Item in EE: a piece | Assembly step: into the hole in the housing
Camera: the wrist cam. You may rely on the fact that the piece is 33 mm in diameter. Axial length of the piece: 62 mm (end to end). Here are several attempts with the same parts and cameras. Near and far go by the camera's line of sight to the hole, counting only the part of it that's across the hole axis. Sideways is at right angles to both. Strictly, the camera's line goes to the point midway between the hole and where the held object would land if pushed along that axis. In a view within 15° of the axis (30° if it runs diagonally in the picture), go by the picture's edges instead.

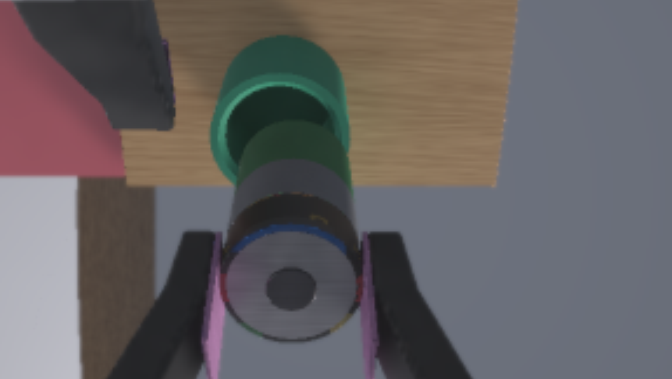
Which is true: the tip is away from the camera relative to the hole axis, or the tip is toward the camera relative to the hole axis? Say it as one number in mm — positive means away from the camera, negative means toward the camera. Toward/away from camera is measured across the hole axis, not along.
4.8

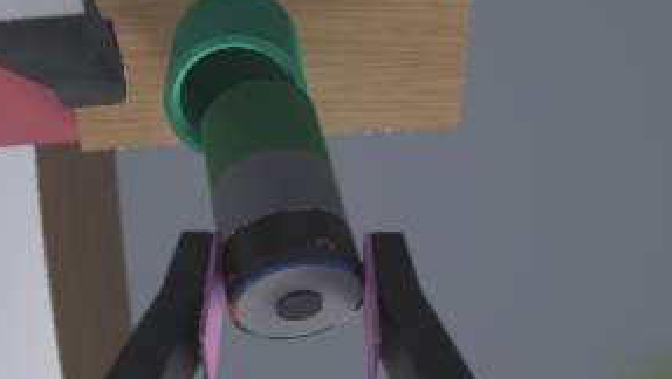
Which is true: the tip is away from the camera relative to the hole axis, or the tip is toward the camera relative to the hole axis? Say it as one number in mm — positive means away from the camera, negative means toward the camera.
-0.6

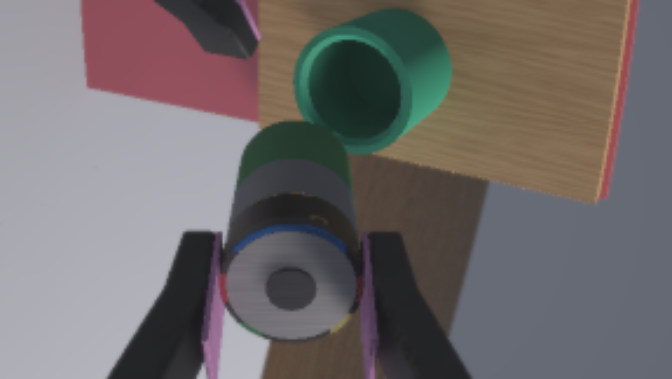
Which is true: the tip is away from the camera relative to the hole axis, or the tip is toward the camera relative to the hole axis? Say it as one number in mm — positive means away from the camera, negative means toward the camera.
10.3

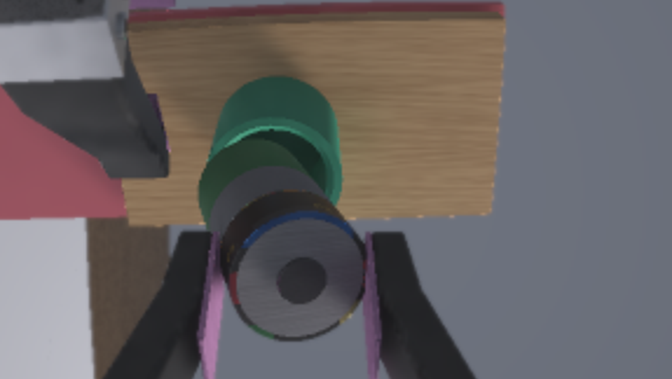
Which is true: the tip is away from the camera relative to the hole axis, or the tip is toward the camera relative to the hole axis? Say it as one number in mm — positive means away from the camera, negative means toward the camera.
-1.9

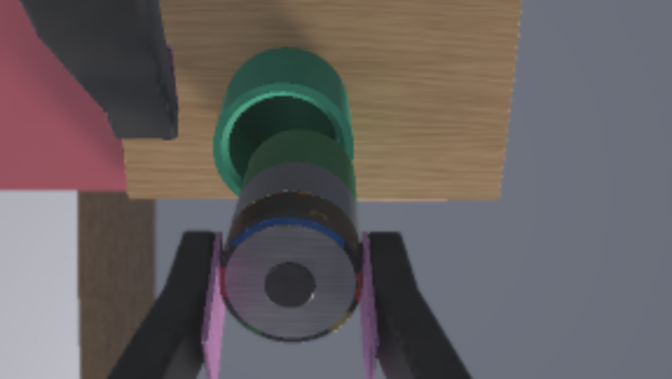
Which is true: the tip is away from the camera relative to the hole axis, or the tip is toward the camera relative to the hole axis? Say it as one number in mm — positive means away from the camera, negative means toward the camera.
5.9

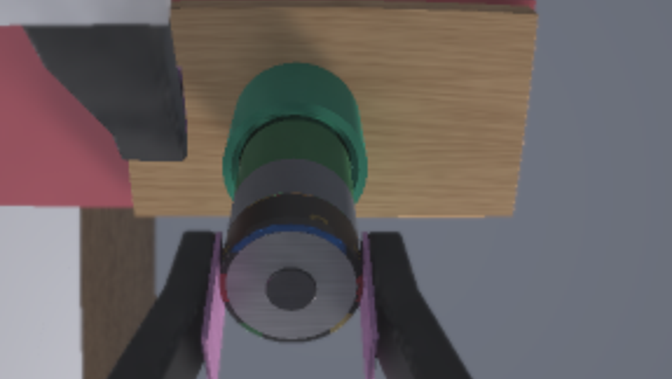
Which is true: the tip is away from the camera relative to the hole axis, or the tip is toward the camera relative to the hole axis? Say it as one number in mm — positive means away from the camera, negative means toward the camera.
0.0
